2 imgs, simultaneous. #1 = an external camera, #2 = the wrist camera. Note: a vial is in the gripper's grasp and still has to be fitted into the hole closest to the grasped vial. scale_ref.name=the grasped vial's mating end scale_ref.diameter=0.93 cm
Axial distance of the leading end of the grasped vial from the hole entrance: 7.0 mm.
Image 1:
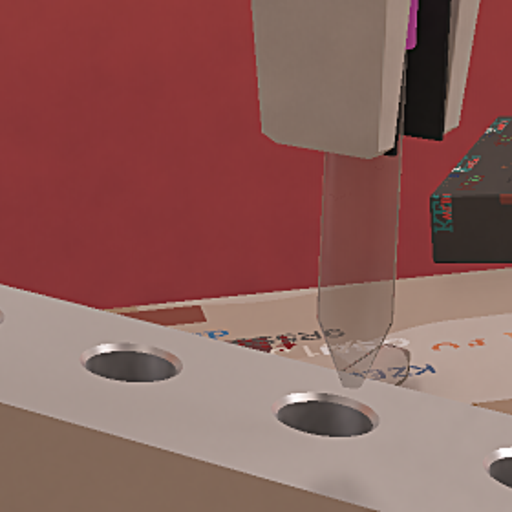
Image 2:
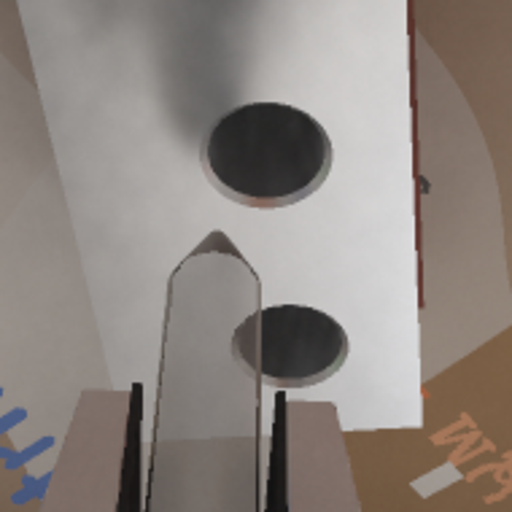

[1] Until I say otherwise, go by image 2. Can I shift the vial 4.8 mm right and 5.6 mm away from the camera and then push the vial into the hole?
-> No. That move goes the wrong way. Swing the vial's back end 4 degrees away from the camera, pivoting on its leading end. Move the vial 4.8 mm right and 5.6 mm towards the camera. Then push it straight in.
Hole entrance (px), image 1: (325,414)
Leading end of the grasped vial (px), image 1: (351,385)
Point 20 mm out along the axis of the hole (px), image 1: (341,264)
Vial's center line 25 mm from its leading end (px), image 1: (361,186)
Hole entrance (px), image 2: (266,156)
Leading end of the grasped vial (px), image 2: (217,239)
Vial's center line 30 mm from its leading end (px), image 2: (205,449)
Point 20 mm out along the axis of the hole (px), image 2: (264,286)
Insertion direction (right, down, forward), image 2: [0.04, -0.64, 0.76]
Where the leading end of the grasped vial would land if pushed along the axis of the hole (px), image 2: (219,197)
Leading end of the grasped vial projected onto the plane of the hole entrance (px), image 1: (345,438)
